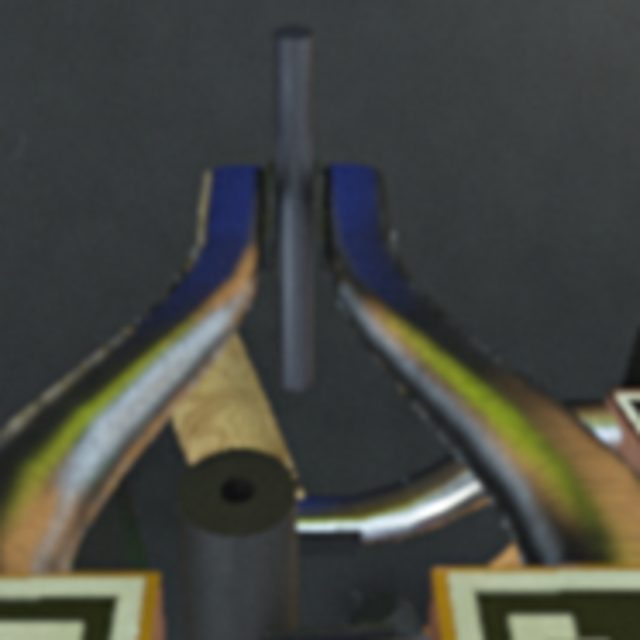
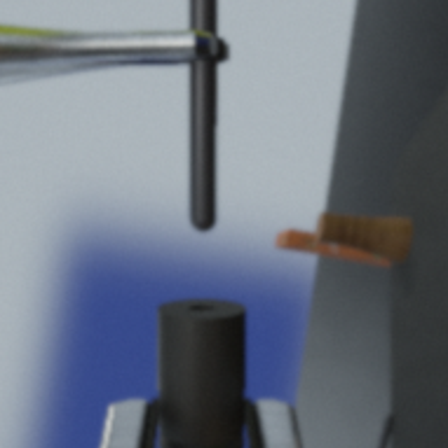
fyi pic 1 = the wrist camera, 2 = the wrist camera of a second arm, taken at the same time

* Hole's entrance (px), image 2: [201, 307]
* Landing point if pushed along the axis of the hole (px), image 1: [295, 479]
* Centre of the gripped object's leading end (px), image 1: [295, 388]

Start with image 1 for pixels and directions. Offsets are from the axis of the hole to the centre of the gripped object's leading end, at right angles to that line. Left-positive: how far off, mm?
-8 mm

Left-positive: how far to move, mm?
8 mm

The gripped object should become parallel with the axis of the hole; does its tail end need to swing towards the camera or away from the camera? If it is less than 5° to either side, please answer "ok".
ok
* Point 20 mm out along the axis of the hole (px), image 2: [201, 195]
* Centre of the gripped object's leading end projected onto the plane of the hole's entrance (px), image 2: [203, 318]
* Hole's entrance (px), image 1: [237, 490]
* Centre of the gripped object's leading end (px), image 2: [203, 231]

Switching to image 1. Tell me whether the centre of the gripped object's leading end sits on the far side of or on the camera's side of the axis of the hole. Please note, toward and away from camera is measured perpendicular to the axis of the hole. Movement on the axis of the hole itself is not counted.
Far side

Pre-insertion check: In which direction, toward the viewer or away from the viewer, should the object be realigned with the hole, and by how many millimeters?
Toward the viewer, 2 mm
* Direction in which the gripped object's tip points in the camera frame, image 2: [0.00, 0.99, 0.16]
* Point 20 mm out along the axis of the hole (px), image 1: [234, 363]
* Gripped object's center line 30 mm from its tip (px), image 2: [203, 46]
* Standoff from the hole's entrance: 15 mm
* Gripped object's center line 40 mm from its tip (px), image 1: [293, 107]
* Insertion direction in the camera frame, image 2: [0.00, 0.99, 0.16]
